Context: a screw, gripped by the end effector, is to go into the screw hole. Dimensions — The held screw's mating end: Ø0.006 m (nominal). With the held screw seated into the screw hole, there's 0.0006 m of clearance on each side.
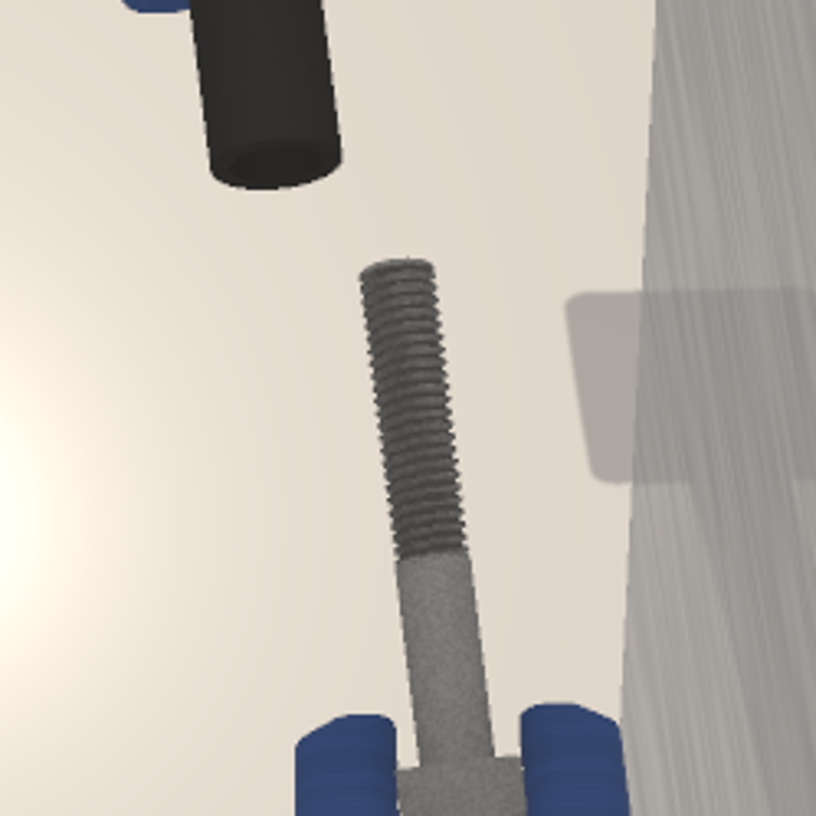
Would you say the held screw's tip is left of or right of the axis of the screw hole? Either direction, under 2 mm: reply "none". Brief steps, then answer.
Leading end at (396, 269), screw hole at (276, 165)
Gap along the axis ≈ 8.8 mm
Pushed straight in, it lands at (381, 156)
Its miss has a component of 105.0 px right
Scale that way ≈ 13.17 px/mm
Offset = 105.0 / 13.17 = 8.0 mm
So: right
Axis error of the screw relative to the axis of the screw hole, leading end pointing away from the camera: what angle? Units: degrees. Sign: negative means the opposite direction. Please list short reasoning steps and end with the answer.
If it were straight, the screw would be seen about 73° from end-on
It's seen about 73° from end-on
Its back end leans 73 - 73 = 0°
So: 0
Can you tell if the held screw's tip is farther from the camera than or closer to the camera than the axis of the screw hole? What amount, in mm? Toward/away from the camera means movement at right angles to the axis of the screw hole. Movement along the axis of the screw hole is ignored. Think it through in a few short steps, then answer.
Leading end at (396, 269), screw hole at (276, 165)
Gap along the axis ≈ 8.8 mm
Pushed straight in, it lands at (381, 156)
Its miss has a component of 3.8 px farther from the camera
Scale that way ≈ 4.94 px/mm
Offset = 3.8 / 4.94 = 0.8 mm
So: 0.8 mm farther
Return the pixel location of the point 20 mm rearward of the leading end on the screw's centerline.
(428, 529)
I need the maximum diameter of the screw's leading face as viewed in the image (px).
76
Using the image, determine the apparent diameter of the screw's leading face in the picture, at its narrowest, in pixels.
23
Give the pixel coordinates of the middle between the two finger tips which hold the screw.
(457, 727)
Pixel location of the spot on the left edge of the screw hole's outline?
(230, 170)
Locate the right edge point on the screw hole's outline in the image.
(323, 159)
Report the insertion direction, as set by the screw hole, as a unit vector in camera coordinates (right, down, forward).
[-0.13, -0.99, 0.02]
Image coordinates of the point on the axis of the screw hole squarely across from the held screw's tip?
(291, 279)
